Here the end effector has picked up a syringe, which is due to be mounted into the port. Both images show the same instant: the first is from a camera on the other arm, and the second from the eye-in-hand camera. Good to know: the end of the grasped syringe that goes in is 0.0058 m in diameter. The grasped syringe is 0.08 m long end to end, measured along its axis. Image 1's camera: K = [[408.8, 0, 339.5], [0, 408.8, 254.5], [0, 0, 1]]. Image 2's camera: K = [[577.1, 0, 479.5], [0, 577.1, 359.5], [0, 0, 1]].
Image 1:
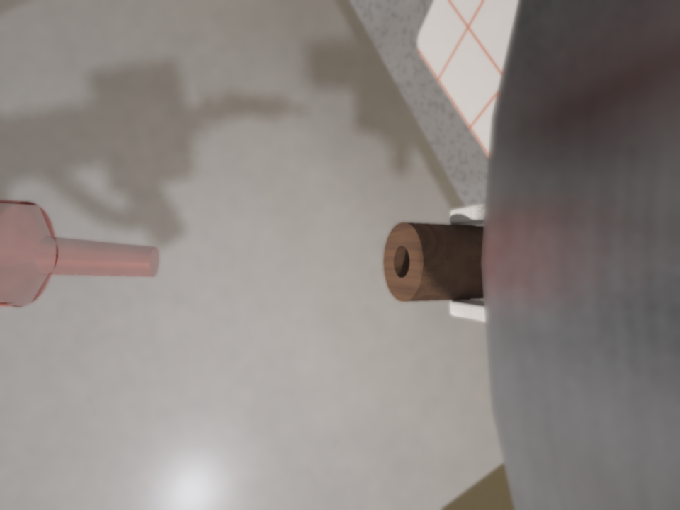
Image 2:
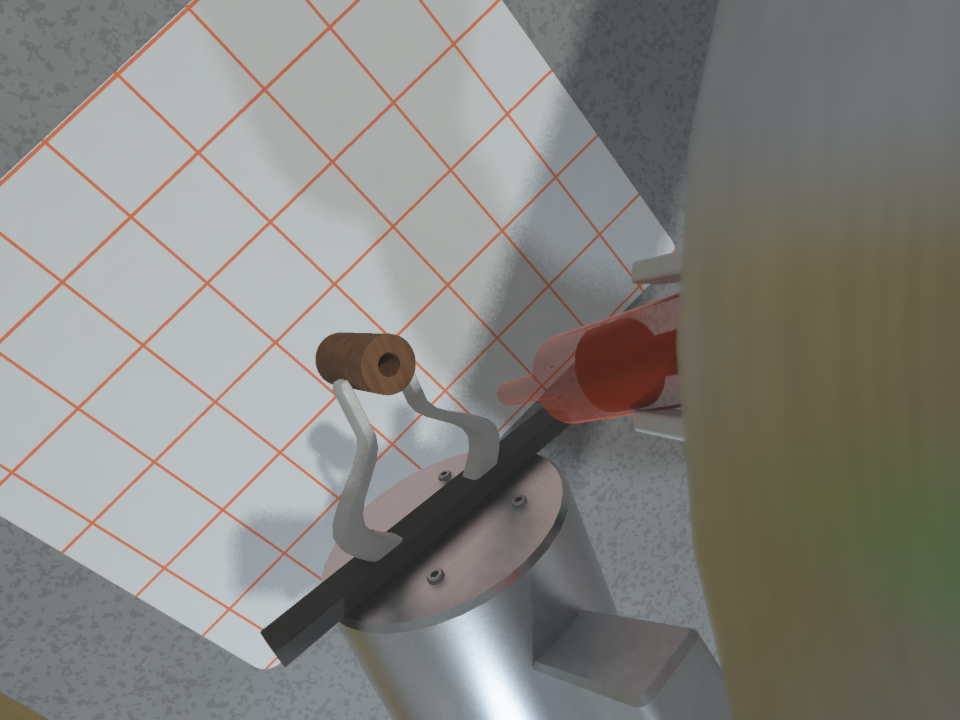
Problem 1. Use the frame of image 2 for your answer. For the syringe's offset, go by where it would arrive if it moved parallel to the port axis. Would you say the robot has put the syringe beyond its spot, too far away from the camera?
Yes
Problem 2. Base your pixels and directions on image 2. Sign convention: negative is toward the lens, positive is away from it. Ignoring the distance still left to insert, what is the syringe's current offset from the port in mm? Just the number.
2.1
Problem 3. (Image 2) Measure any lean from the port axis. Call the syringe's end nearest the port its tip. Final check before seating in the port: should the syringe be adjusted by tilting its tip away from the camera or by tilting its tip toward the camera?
It should be adjusted by tilting its tip 6° toward the camera.
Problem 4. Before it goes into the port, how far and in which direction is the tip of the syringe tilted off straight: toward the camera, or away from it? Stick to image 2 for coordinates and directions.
6° away from the camera
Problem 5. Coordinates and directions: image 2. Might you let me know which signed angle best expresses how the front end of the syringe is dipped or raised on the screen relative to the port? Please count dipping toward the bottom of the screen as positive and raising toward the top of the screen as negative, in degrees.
+13°
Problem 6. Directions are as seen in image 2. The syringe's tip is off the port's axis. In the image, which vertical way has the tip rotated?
Down
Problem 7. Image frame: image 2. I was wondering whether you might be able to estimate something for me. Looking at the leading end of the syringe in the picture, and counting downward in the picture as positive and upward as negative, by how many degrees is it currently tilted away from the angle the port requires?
+13°
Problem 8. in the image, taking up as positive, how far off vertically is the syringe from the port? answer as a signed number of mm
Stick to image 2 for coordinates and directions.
-3.3 mm
